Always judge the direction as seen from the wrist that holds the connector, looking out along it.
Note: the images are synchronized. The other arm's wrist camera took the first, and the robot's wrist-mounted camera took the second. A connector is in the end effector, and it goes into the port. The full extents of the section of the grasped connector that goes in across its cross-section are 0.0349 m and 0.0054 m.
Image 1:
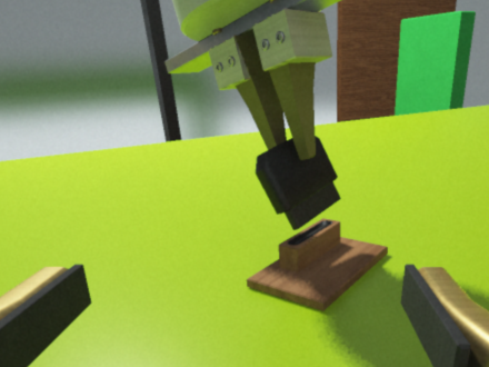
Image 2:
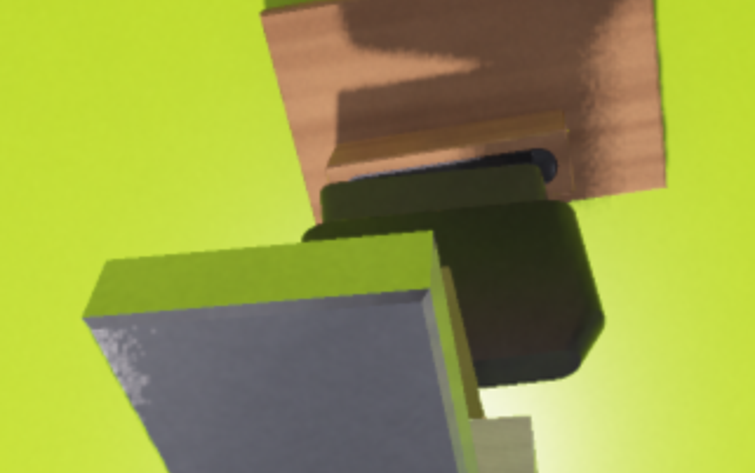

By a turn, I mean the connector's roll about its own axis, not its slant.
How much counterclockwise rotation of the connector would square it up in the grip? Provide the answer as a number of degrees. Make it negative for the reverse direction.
+6
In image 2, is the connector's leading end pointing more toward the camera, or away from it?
Away
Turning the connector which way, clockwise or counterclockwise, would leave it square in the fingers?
Counterclockwise
